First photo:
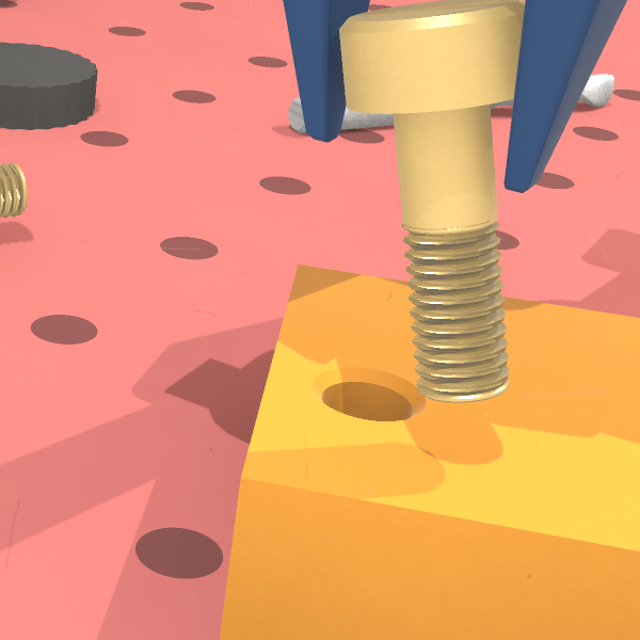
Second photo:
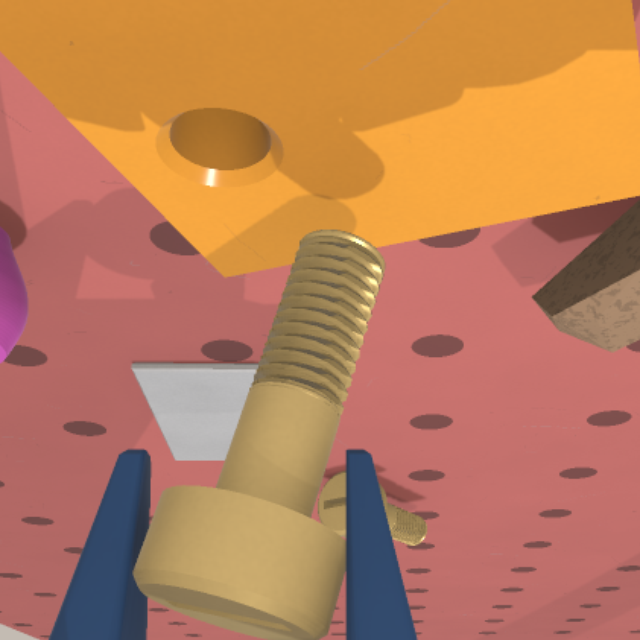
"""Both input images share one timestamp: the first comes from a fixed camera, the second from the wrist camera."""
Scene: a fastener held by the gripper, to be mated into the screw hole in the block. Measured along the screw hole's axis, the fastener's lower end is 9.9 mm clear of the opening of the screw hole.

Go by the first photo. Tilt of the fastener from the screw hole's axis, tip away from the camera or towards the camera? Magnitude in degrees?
Towards, 6°
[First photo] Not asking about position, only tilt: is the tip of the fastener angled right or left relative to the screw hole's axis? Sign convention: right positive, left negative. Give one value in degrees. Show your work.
Tip at (463, 388)
30 mm back along its center line: (445, 159)
If it were straight, that would be at (506, 168)
The difference has a component of 61.9 px left
At about 8.44 px/mm, that's 61.9 / 8.44 = 7.3 mm
Its back end leans asin(7.3 / 30) = 14° that way, so its tip points right
Answer: 14
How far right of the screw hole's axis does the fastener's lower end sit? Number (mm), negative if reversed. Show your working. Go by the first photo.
Tip at (463, 388), screw hole at (368, 393)
Gap along the axis ≈ 9.9 mm
Pushed straight in, it lands at (450, 454)
Its miss has a component of 91.2 px right
Scale that way ≈ 7.55 px/mm
Offset = 91.2 / 7.55 = 12.1 mm
Answer: 12.1
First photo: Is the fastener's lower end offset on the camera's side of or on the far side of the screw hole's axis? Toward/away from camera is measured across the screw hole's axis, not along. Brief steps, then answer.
The first photo: tip at (463, 388), screw hole at (368, 393)
The second photo: tip at (343, 254), screw hole at (220, 150)
Let g be the gap along the axis, d the offset away from the first photo's camera, and s the offset to the right in the first photo
s ≈ 12.1 mm
In the first photo it looks 2.8 mm out along the axis: 0.89 g + 0.45 d - 0.01 s = 2.8
In the second photo it looks 11.6 mm out along the axis: 0.8 g - 0.53 d - 0.27 s = 11.6
Solving: g = 9.9 mm, d = -13.1 mm
Answer: Camera's side
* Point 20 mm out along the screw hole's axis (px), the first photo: (390, 263)
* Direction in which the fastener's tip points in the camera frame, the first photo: [0.13, 0.96, 0.23]
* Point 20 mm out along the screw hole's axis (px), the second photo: (212, 291)
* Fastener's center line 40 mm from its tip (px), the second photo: (250, 542)
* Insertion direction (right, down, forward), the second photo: [0.00, -0.93, 0.36]
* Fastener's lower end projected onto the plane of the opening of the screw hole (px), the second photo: (343, 190)
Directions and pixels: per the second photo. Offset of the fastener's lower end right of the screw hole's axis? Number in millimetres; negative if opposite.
16.1
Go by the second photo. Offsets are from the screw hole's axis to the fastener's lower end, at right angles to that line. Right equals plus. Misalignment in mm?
16.1 mm
